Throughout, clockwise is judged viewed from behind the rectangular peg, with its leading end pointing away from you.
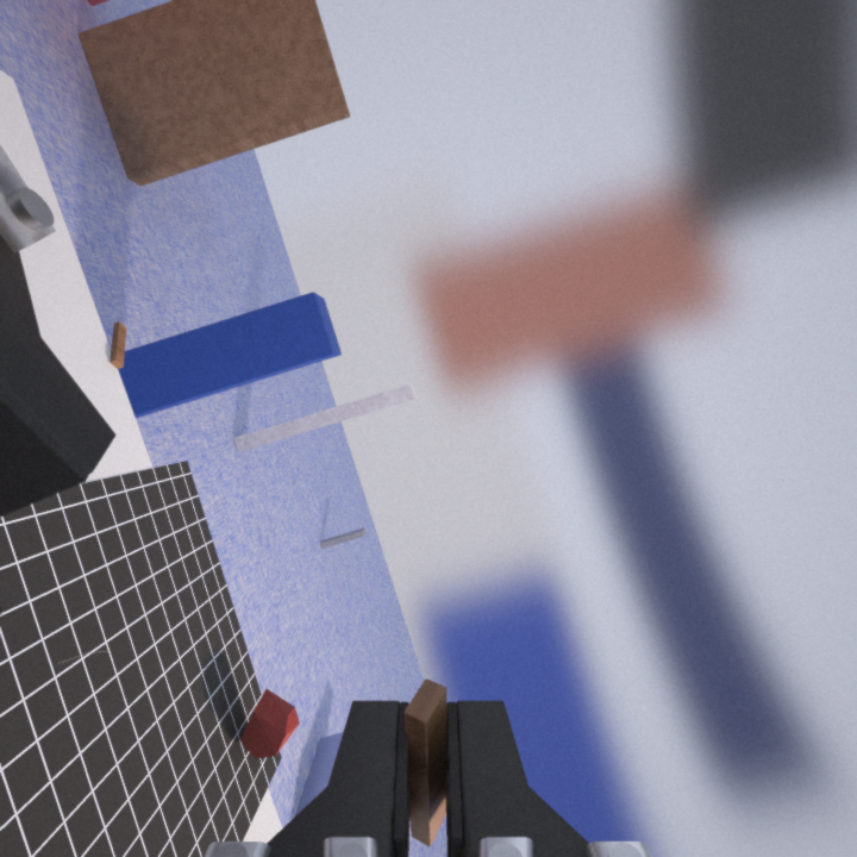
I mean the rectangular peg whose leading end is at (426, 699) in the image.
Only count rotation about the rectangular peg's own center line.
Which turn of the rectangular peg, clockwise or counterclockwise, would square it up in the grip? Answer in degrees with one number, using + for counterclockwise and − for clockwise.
-28
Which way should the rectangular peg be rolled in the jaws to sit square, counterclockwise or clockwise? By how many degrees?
28° clockwise
